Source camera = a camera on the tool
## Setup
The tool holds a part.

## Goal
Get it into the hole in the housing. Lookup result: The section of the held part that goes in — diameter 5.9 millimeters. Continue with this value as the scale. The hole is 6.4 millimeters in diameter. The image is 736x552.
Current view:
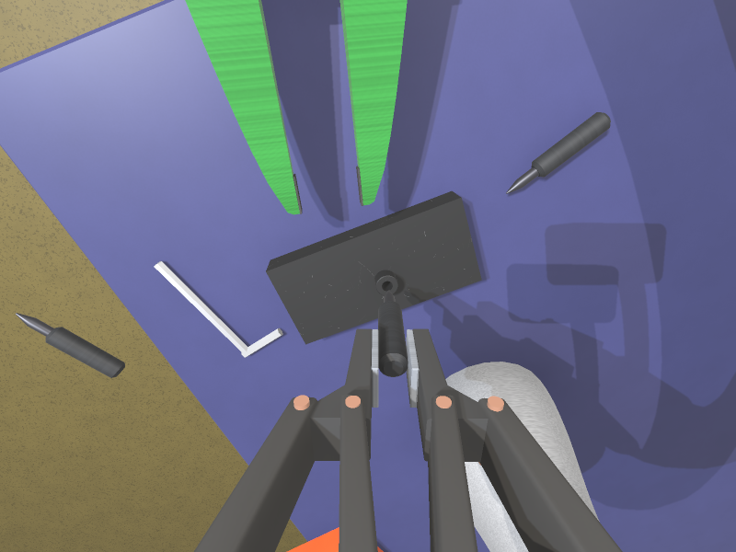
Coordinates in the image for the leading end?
(388, 290)
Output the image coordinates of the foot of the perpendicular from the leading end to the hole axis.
(390, 295)
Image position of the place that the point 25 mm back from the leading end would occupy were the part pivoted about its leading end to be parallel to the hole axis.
(396, 314)
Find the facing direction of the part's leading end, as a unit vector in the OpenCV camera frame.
[0.01, -0.42, 0.91]
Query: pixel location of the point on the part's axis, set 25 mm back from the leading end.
(390, 314)
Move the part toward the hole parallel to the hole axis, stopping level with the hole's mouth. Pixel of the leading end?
(385, 281)
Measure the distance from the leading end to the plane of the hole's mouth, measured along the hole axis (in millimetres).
11.4
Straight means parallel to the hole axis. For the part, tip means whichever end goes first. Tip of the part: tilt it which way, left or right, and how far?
7° to the left
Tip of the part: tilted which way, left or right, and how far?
7° to the right
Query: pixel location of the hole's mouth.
(387, 286)
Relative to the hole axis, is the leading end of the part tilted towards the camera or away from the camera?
away
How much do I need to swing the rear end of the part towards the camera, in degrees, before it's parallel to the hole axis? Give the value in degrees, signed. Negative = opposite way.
-2
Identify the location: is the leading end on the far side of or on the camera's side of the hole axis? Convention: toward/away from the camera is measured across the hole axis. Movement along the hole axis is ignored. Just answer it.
camera's side
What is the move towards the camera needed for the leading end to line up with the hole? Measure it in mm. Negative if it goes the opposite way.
-3.0
